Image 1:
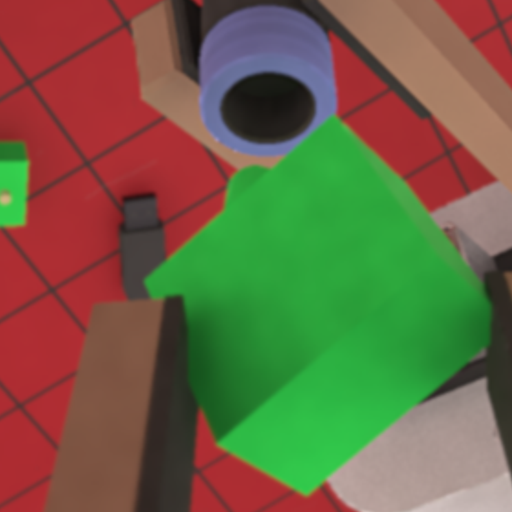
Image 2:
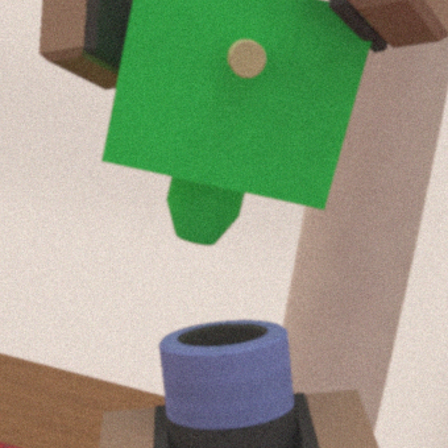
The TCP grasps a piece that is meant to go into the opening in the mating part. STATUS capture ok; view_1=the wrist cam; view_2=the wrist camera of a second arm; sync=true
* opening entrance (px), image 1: (268, 109)
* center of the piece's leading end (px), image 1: (249, 183)
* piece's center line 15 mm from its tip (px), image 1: (305, 277)
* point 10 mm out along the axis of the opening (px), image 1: (271, 171)
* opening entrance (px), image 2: (222, 334)
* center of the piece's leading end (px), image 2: (195, 238)
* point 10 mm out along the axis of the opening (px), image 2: (213, 251)
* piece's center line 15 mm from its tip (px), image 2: (225, 113)
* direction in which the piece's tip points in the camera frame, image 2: [-0.22, 0.93, 0.29]
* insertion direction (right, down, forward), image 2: [0.11, 0.98, 0.17]
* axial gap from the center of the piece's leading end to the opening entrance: 12 mm
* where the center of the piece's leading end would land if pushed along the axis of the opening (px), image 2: (205, 333)
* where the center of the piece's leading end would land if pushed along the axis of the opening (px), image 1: (247, 110)
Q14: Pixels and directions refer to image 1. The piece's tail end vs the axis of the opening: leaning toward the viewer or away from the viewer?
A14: toward
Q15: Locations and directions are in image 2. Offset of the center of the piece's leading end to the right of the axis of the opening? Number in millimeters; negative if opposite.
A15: -2
